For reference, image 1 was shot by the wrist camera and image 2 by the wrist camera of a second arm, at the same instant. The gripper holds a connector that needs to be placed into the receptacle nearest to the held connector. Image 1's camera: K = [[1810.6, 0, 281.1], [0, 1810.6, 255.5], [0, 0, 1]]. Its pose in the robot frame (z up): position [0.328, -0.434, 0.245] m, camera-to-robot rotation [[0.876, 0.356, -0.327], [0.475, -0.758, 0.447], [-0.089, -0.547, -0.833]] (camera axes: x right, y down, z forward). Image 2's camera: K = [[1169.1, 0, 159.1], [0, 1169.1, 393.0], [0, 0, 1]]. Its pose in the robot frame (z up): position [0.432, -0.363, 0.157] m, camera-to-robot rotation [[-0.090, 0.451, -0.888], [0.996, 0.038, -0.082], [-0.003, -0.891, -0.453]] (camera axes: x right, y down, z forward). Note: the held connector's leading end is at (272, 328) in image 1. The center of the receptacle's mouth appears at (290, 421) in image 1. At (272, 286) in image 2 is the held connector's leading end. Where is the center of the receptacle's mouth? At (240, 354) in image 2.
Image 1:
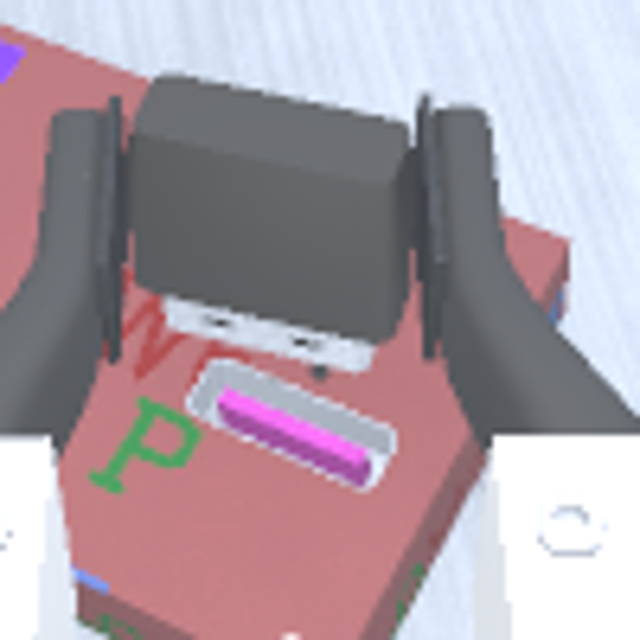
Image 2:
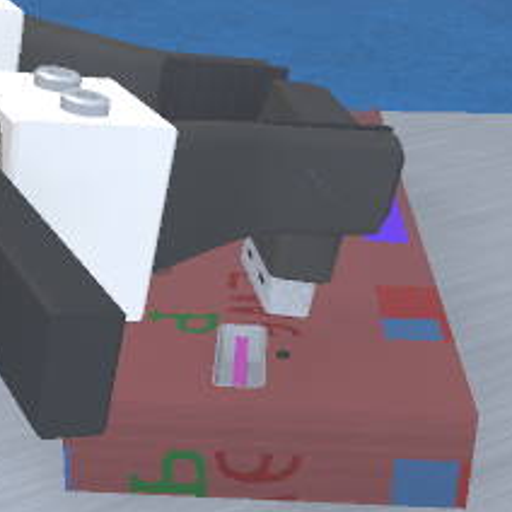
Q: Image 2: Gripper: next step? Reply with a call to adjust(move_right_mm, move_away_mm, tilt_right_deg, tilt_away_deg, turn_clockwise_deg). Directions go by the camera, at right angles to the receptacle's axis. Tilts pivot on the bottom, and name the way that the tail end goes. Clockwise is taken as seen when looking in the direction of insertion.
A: adjust(-4.2, -3.4, -10, 0, 12)

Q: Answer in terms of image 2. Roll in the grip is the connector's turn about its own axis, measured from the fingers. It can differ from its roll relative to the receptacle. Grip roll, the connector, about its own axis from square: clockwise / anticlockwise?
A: clockwise

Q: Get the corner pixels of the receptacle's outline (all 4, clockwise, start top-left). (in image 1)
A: (217, 356), (399, 435), (368, 490), (184, 408)

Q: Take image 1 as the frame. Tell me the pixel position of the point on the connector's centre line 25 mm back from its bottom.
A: (271, 144)

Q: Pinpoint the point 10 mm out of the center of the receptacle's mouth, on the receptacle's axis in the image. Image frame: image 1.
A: (282, 372)

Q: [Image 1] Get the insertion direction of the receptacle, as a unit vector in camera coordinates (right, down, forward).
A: [0.09, 0.55, 0.83]

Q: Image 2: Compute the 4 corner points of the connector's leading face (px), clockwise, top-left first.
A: (239, 257), (278, 262), (308, 319), (265, 314)

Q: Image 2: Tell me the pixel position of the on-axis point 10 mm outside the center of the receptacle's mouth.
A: (242, 291)

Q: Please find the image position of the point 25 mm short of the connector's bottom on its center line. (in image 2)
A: (312, 119)

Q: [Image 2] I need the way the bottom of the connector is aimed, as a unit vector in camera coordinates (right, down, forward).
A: [-0.18, 0.87, 0.46]

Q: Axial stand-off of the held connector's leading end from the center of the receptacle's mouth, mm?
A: 9.4 mm

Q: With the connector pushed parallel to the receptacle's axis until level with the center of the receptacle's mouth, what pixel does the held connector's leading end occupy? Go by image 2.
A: (269, 345)

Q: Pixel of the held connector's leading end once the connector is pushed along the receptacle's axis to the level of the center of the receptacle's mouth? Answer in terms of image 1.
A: (280, 375)
